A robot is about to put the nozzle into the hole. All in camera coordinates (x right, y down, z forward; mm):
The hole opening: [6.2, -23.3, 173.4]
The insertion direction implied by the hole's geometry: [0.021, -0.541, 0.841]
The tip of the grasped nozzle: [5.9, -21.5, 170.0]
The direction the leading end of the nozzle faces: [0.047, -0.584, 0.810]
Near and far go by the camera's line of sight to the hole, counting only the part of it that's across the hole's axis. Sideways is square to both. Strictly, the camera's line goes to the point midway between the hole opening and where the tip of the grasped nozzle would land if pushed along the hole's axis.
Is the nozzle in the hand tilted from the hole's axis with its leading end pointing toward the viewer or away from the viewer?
toward
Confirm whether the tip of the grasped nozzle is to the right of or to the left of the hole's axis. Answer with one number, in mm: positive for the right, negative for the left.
-0.2
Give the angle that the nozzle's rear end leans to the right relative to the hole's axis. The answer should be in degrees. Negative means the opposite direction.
-2
